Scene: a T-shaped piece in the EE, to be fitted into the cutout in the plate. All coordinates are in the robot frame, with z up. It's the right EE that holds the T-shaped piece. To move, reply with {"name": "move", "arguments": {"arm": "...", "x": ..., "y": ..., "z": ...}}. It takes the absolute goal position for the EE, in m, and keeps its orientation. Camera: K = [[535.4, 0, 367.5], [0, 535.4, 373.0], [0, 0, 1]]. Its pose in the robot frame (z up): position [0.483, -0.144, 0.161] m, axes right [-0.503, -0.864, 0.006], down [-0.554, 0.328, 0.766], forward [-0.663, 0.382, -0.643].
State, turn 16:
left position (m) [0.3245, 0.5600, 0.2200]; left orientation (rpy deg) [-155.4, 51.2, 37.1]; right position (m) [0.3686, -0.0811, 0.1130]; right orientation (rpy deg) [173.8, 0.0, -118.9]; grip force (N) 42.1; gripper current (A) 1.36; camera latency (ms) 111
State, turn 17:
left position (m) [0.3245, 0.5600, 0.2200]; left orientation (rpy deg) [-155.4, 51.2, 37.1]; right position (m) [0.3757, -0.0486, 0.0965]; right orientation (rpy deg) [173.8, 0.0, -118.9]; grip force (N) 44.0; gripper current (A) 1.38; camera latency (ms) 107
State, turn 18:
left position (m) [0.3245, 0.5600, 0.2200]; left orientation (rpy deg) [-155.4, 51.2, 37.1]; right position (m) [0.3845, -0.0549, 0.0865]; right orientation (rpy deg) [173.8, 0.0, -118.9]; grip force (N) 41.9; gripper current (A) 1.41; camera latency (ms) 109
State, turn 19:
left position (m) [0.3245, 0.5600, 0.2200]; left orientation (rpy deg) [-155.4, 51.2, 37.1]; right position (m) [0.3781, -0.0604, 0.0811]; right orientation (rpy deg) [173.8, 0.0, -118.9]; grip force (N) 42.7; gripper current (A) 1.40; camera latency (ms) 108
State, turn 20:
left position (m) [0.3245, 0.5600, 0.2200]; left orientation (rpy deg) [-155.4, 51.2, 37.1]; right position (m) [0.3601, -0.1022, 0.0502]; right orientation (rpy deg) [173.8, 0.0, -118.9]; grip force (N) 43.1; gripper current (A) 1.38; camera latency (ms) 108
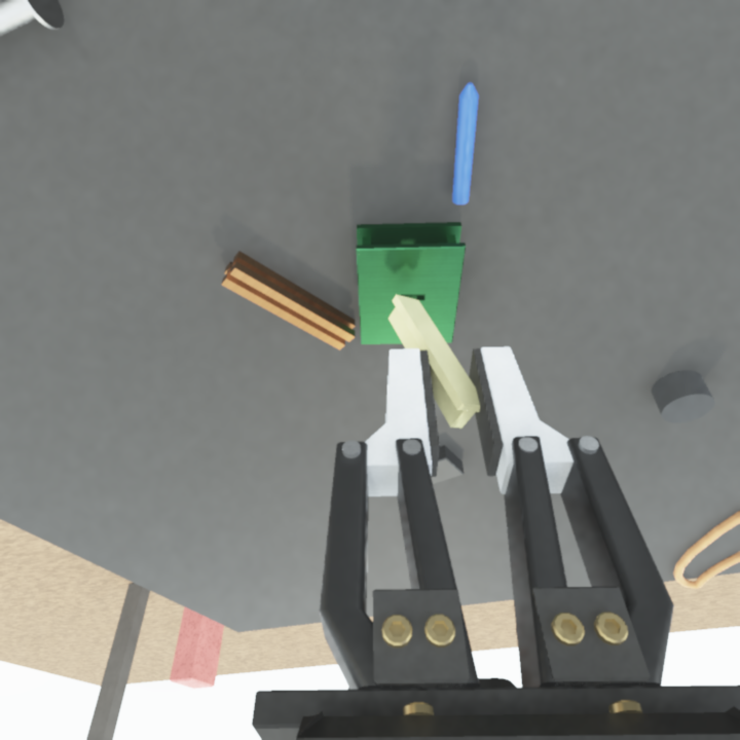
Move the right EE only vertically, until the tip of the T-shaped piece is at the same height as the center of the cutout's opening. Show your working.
Now at [0.3601, -0.1022, 0.0502]
Move by [0.0000, 0.0000, -0.0081]
x: 0.3601 + 0.0000 = 0.3601
y: -0.1022 + 0.0000 = -0.1022
z: 0.0502 - 0.0081 = 0.0421
Final answer: {"name": "move", "arguments": {"arm": "right", "x": 0.3601, "y": -0.1022, "z": 0.0421}}
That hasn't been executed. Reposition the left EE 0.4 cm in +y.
{"name": "move", "arguments": {"arm": "left", "x": 0.3245, "y": 0.5640, "z": 0.2200}}
